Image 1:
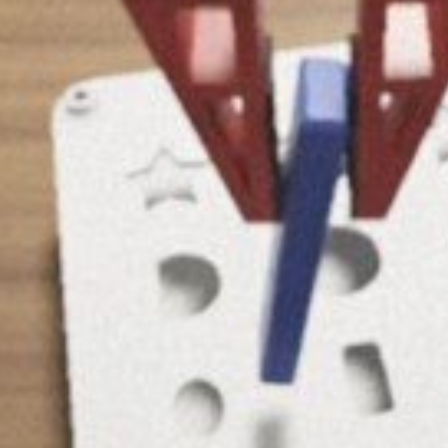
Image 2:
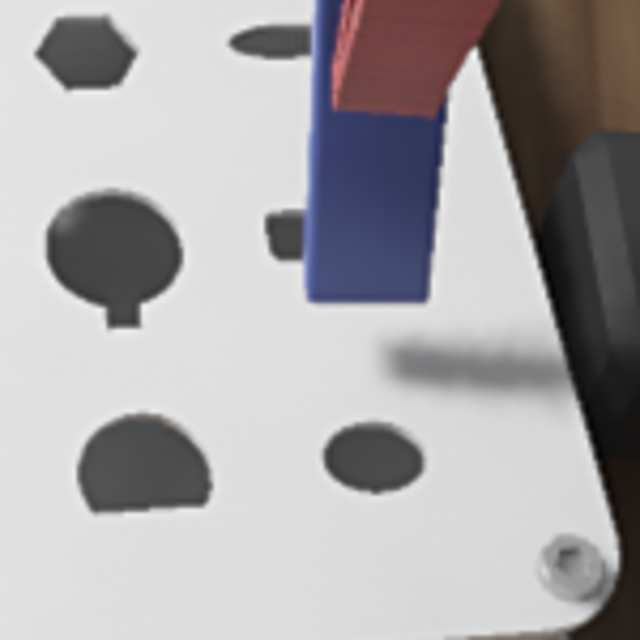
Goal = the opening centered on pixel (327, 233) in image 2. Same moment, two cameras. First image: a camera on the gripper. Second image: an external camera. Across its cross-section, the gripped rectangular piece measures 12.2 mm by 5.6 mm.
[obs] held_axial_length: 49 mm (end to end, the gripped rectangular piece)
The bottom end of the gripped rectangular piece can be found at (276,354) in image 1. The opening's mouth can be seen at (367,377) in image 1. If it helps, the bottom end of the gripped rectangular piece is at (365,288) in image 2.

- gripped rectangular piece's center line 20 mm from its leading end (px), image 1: (292,263)
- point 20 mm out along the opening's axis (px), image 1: (371,307)
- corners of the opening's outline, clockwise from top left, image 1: (338,345), (379,338), (398,411), (355,419)
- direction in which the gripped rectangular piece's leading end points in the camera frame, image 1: [-0.14, 0.63, 0.77]
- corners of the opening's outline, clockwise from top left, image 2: (261,211), (381,203), (393,255), (271,263)
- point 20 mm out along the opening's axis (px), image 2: (355,123)
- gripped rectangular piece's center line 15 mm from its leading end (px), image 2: (372,183)
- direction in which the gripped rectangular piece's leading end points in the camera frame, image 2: [0.05, 0.75, 0.66]
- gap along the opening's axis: 11.2 mm
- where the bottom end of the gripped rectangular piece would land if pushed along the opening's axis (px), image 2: (348,346)
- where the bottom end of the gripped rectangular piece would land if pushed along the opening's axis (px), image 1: (279,391)
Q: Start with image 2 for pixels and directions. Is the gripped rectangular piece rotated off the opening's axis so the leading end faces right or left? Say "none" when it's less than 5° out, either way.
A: right
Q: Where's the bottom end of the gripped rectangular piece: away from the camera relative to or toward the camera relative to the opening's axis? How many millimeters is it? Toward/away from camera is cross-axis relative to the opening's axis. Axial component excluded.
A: 12.7 mm toward
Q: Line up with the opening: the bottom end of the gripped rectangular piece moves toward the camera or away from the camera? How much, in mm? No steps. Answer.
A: 12.7 mm away
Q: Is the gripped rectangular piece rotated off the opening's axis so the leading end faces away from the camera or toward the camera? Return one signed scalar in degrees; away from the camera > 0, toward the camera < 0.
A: -7
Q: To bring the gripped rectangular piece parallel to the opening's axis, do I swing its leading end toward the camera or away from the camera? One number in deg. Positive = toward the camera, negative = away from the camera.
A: -7
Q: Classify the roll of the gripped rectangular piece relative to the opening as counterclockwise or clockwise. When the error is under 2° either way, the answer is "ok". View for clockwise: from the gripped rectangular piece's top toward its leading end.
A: clockwise
